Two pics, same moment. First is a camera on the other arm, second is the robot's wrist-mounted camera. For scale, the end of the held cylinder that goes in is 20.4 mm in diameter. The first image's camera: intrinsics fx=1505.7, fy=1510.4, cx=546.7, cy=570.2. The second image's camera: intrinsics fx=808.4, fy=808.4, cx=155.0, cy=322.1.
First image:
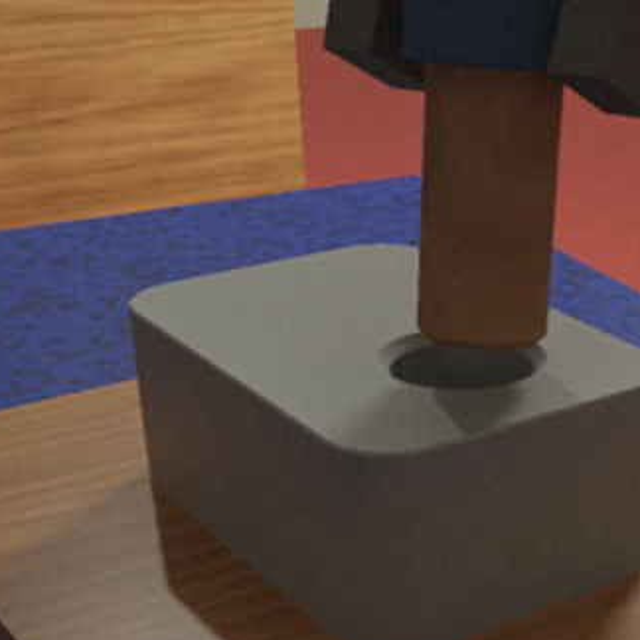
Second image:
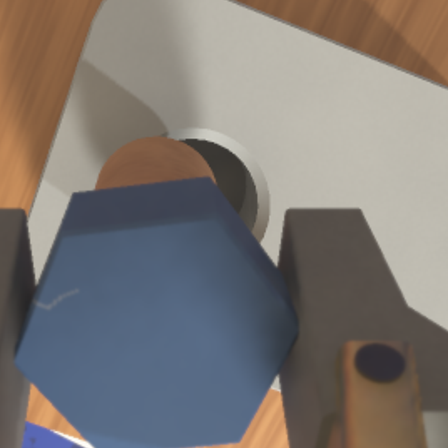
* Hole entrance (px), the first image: [461, 356]
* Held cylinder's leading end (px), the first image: [481, 338]
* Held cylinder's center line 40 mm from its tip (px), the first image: [495, 68]
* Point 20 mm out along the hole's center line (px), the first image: [459, 234]
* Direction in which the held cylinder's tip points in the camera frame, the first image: [-0.07, 0.93, 0.37]
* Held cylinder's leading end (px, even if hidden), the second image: [156, 195]
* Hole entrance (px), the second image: [191, 208]
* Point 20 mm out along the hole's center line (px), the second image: [194, 230]
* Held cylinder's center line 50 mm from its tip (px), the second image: [155, 323]
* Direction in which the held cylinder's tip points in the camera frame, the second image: [0.00, -0.43, 0.90]
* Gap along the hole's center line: 0.0054 m
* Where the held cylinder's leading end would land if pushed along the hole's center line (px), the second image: [156, 190]
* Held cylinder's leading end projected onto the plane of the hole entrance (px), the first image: [481, 370]
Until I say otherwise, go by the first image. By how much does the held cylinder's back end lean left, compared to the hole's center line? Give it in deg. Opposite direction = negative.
-4
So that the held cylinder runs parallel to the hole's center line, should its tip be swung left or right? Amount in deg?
Right, 4 deg
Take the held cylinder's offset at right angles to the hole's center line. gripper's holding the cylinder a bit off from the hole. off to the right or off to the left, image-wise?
to the right
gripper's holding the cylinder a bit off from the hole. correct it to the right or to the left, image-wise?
to the left
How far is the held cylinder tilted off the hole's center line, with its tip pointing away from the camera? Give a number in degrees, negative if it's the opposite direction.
-7
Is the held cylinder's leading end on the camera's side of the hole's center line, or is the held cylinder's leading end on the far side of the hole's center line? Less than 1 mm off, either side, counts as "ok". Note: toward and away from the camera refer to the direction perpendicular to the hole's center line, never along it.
Camera's side
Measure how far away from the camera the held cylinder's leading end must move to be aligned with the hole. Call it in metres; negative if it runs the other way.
0.0061
